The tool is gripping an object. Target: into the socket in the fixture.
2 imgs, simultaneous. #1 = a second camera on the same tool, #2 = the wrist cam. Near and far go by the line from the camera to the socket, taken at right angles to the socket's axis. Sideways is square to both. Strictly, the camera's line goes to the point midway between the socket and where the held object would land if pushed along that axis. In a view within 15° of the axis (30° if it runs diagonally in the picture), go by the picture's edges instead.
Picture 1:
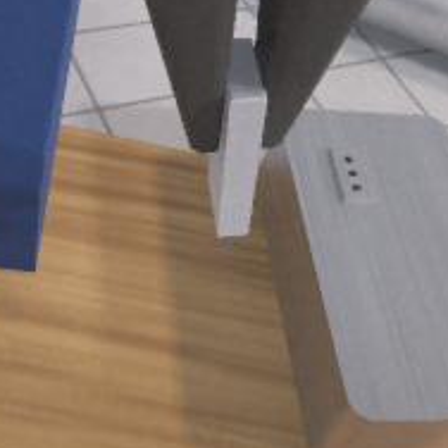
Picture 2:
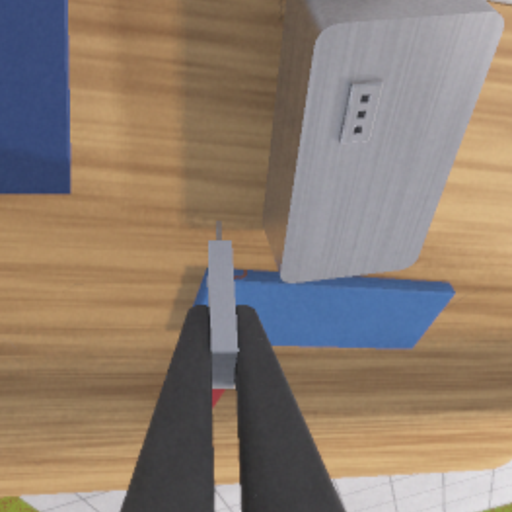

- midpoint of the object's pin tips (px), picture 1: (224, 235)
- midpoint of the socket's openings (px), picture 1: (352, 172)
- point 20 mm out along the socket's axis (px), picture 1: (394, 93)
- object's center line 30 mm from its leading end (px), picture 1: (238, 95)
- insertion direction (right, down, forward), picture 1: [-0.16, 0.59, 0.79]
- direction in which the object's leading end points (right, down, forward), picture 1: [0.00, 0.59, 0.81]
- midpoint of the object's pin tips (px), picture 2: (218, 235)
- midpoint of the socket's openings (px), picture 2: (361, 115)
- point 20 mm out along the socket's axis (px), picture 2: (399, 177)
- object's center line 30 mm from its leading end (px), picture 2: (222, 350)
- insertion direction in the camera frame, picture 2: [-0.16, -0.74, 0.65]
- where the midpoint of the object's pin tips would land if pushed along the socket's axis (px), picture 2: (212, 213)
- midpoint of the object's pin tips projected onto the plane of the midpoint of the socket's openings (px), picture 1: (214, 261)
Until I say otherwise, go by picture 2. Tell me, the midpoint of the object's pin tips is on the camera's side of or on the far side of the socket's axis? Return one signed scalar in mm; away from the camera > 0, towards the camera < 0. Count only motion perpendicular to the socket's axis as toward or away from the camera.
7.4
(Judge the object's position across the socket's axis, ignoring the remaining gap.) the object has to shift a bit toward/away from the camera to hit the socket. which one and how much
toward, 7.4 mm
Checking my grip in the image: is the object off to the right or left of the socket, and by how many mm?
Left, 35.7 mm
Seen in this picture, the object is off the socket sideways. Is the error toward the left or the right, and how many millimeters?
Toward the left, 35.7 mm
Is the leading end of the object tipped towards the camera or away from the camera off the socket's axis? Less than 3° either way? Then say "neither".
away
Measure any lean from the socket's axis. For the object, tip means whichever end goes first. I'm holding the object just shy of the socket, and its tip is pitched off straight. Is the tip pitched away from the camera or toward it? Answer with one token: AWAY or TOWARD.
AWAY
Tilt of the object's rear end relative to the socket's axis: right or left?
left
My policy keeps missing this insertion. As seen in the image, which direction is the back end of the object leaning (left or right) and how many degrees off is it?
Left, 8 degrees
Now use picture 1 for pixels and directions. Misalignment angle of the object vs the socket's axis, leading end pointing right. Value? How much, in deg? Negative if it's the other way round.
8
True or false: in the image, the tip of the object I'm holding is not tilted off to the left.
True
